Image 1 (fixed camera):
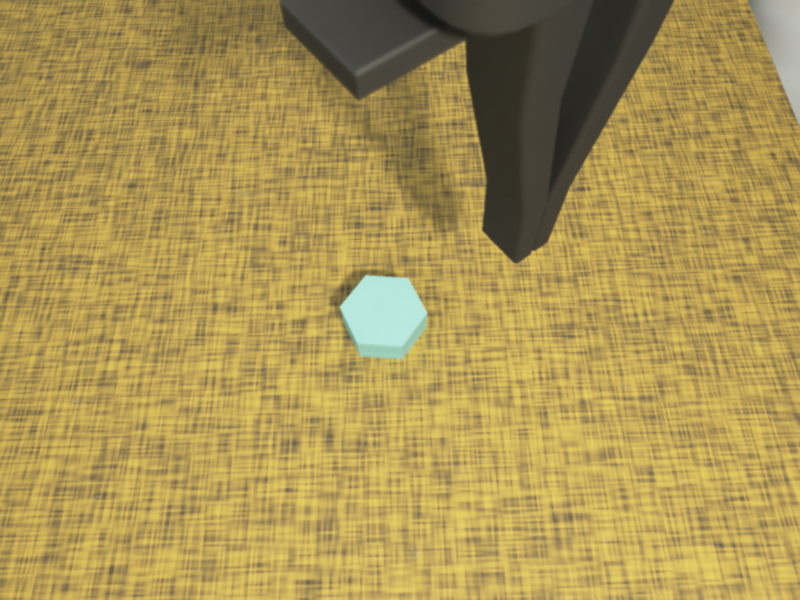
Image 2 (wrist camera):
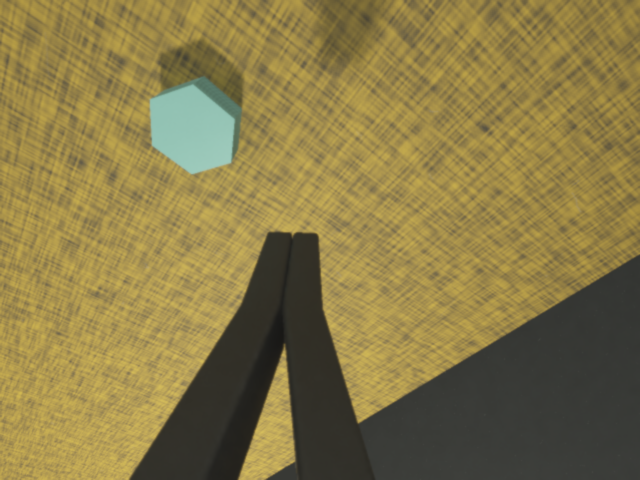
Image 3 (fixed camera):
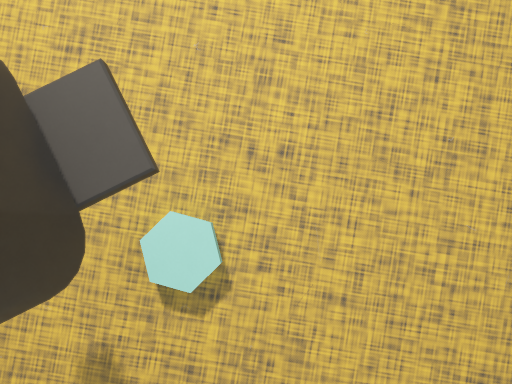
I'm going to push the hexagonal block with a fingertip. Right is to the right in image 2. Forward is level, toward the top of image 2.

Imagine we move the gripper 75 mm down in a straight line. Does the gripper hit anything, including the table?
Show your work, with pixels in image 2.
Path of the gripper's tip: (293, 255) to (307, 159)
Height above the table: 57 mm to -18 mm
After 58 mm, a finger hits the table at (304, 159).
Answer: Yes
